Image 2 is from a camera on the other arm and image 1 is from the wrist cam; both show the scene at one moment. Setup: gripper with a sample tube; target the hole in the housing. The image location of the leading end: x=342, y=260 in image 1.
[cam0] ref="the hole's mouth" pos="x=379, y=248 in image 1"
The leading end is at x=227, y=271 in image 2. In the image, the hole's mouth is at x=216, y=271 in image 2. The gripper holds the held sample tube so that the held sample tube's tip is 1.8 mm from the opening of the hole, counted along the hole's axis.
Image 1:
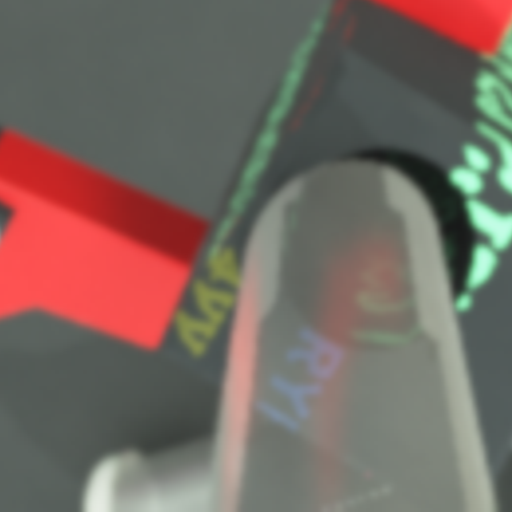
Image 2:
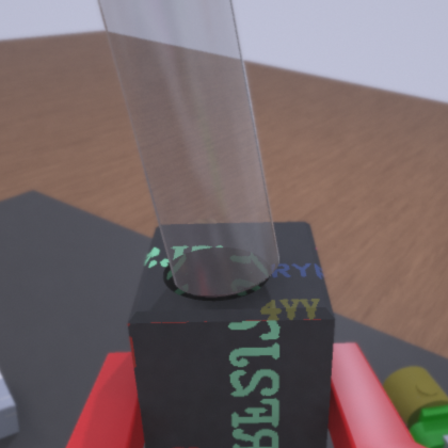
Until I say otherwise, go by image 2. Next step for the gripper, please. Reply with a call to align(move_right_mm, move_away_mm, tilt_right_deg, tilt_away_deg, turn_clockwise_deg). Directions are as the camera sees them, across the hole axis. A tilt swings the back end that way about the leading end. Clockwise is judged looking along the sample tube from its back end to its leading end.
align(-2.2, 3.4, 9, -3, 0)
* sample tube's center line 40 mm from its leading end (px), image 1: x=346, y=443
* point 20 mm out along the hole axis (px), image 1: x=360, y=351
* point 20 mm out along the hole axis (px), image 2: x=212, y=181
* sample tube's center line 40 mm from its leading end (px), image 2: x=181, y=69
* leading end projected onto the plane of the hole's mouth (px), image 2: x=227, y=279
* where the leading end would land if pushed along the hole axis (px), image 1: x=344, y=252
